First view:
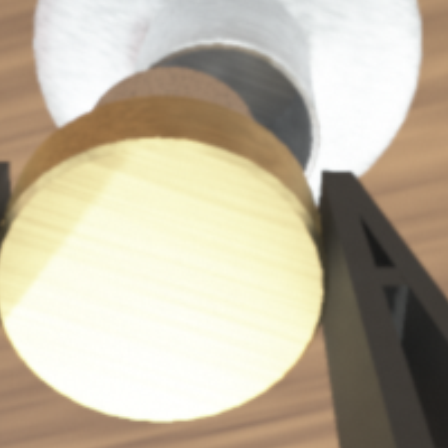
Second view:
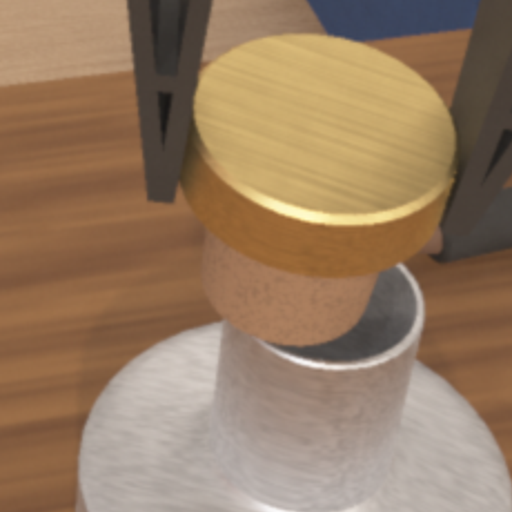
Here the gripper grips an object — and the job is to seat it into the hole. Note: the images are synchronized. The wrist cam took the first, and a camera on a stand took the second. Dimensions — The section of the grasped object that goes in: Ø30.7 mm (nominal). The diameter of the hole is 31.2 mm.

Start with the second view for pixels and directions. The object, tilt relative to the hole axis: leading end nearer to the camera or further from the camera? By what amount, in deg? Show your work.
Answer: Leading end at (284, 280)
30 mm back along its center line: (315, 155)
If it were straight, that would be at (305, 144)
The difference has a component of 8.7 px nearer to the camera
At about 3.91 px/mm, that's 8.7 / 3.91 = 2.2 mm
Its tail end leans asin(2.2 / 30) = 4° that way, so its leading end points further from the camera
Answer: Further, 4°

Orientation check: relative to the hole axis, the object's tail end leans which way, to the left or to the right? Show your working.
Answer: Leading end at (284, 280)
30 mm back along its center line: (315, 155)
If it were straight, that would be at (305, 144)
The difference has a component of 11.7 px to the right
At about 6.34 px/mm, that's 11.7 / 6.34 = 1.8 mm
Its tail end leans asin(1.8 / 30) = 3° that way, so its leading end points to the left
Answer: Right
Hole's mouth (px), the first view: (218, 138)
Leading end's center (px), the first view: (170, 148)
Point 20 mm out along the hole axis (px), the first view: (212, 193)
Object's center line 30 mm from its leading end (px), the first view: (162, 256)
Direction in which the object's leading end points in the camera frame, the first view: [-0.01, -0.38, 0.93]
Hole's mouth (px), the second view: (326, 295)
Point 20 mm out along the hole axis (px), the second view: (341, 208)
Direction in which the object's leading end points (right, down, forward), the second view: [-0.06, 0.73, 0.68]
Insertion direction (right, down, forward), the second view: [-0.02, 0.78, 0.62]
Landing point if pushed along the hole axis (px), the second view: (282, 294)
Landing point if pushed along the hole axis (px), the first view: (172, 139)
